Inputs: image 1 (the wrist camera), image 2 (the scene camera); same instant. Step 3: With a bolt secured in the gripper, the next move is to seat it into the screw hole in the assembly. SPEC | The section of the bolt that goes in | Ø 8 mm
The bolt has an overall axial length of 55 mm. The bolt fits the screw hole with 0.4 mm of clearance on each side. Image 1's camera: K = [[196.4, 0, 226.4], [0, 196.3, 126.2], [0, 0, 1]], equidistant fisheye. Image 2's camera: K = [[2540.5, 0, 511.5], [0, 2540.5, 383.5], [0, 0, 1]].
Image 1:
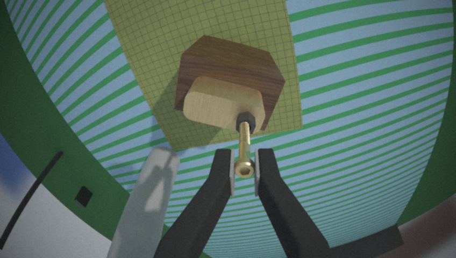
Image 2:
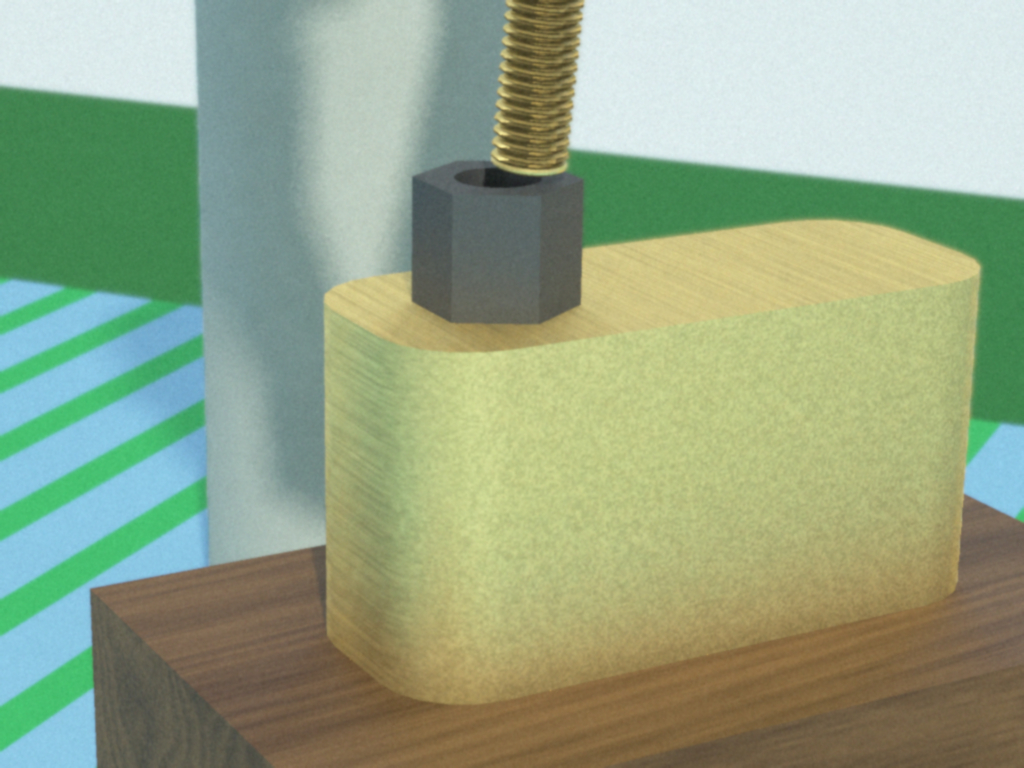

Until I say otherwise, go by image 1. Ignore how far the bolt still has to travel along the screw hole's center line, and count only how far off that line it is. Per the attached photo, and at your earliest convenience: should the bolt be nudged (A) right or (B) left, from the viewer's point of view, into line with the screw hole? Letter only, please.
A
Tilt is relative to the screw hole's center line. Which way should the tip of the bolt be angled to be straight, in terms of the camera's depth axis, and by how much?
Toward the camera, 6°
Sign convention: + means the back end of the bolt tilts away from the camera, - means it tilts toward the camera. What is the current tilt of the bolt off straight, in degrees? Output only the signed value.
-6
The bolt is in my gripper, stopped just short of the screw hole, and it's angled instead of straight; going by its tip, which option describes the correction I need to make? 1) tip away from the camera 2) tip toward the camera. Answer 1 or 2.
2
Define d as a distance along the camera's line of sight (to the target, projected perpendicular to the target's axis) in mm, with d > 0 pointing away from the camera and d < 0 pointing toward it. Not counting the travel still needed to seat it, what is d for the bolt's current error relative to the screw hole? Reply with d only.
-3.2
